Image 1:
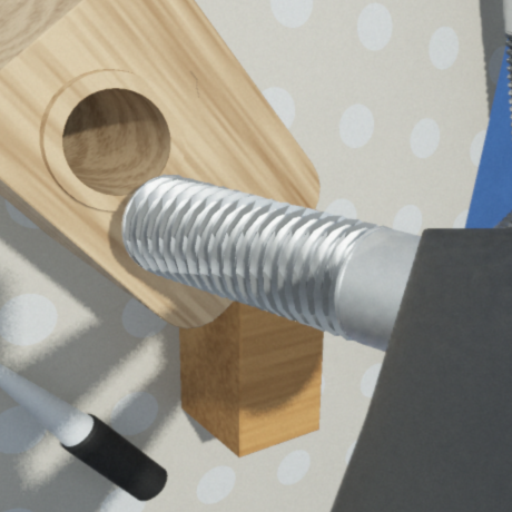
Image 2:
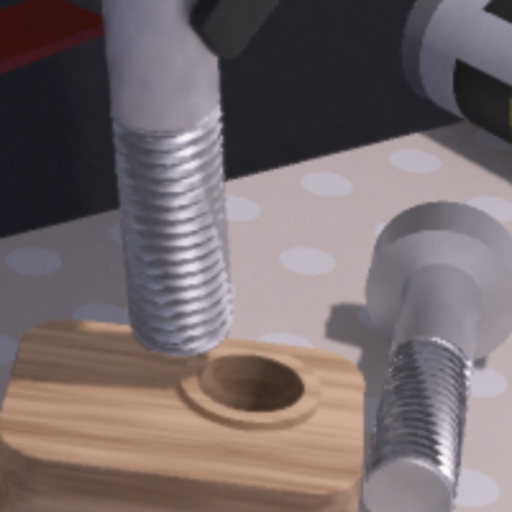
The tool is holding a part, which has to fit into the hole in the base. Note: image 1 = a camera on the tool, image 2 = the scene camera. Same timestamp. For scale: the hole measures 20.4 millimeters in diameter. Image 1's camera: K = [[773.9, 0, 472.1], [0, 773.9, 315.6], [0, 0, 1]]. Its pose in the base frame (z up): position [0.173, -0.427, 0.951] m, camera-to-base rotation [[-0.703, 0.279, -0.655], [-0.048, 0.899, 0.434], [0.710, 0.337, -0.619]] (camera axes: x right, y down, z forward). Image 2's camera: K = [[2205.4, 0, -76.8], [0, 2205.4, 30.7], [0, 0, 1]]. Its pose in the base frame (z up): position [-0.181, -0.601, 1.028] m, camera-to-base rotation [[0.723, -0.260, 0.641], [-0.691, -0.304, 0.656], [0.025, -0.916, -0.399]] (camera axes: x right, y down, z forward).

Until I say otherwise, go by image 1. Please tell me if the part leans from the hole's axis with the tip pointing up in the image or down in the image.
down
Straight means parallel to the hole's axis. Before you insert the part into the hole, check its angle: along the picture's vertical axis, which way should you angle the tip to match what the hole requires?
Up
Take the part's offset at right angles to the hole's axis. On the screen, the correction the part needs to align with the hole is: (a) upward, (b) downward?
(a) upward
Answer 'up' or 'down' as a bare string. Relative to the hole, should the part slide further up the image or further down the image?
up
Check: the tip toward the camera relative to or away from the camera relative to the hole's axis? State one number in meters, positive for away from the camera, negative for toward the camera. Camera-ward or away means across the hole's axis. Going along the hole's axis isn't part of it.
0.012
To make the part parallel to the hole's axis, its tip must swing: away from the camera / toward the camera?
away
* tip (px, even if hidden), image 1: [163, 223]
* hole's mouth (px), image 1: [119, 143]
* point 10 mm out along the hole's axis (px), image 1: [142, 154]
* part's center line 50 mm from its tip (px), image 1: [362, 282]
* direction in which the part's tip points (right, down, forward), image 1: [-0.85, -0.25, 0.47]
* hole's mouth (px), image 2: [250, 382]
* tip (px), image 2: [181, 325]
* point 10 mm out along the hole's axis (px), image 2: [254, 337]
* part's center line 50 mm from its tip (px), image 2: [166, 114]
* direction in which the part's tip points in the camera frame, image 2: [0.12, 0.83, 0.54]
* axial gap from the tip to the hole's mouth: 0.007 m
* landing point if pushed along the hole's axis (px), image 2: [178, 357]
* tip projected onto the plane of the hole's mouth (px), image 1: [147, 214]
